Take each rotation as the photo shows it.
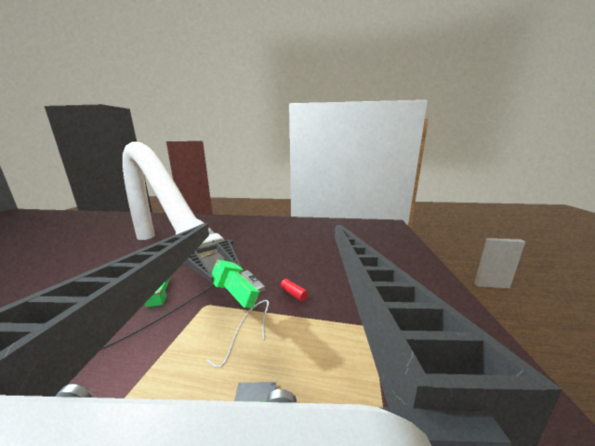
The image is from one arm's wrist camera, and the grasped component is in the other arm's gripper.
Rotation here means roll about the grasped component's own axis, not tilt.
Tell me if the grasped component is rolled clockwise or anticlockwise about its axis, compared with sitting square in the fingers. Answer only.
clockwise

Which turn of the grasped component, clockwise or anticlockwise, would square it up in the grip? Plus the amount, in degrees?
29° anticlockwise
